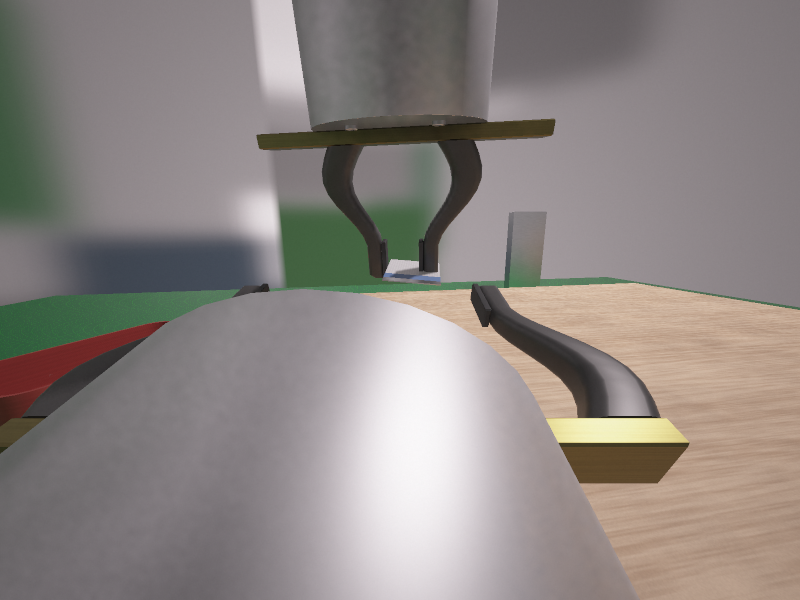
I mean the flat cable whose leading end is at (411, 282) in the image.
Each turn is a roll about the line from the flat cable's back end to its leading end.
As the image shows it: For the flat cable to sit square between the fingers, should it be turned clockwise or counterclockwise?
Counterclockwise

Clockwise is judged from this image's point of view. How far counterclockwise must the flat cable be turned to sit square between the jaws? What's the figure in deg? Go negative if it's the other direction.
5
